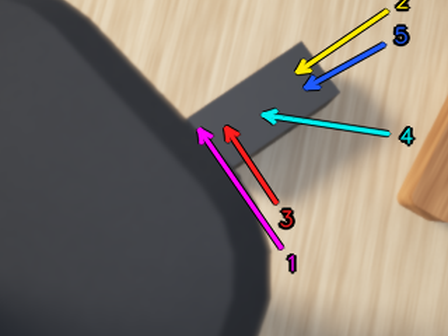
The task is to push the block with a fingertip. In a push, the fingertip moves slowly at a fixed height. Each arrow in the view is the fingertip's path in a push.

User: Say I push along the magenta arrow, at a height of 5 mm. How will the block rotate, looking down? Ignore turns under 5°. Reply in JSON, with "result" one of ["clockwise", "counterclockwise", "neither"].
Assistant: {"result": "clockwise"}
